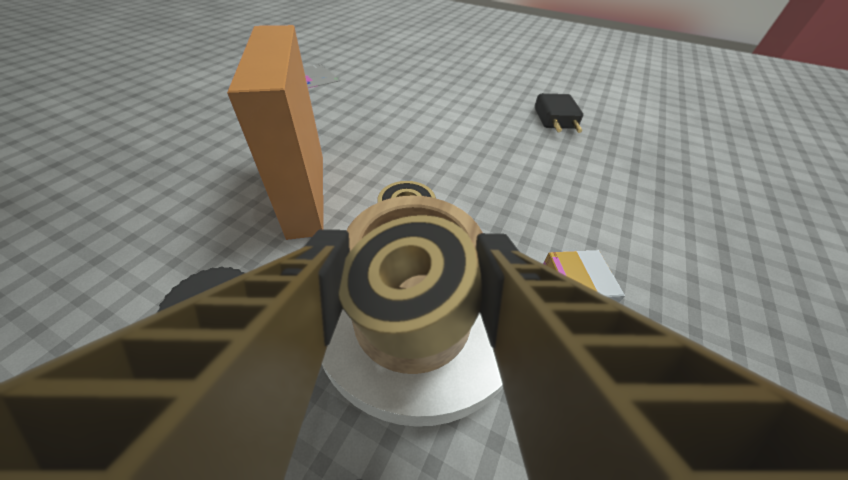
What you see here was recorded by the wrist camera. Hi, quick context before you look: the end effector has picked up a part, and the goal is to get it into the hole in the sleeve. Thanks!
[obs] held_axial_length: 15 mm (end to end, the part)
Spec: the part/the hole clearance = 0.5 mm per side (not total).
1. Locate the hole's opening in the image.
(415, 242)
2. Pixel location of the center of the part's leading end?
(418, 295)
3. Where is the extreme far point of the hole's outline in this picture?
(416, 205)
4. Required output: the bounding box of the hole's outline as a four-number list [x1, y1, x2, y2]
[360, 205, 468, 287]
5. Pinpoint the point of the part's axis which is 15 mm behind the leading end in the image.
(405, 266)
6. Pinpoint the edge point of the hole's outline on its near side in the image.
(413, 287)
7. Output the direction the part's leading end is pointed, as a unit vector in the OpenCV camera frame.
[0.23, 0.65, 0.72]
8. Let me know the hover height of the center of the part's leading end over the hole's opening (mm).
5.4 mm
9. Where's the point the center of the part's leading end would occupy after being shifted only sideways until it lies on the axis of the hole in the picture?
(415, 232)
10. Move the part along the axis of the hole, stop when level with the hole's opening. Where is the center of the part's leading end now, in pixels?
(417, 304)
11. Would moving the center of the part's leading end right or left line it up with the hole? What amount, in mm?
Left, 1.8 mm
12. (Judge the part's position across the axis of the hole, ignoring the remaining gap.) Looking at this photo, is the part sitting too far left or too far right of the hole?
It's sitting too far right.
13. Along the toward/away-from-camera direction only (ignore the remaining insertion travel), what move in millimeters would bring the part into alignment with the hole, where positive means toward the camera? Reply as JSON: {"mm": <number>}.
{"mm": -26.4}
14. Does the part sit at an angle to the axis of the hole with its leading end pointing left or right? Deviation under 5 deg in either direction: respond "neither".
Right
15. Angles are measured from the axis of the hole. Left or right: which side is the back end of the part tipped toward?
Left
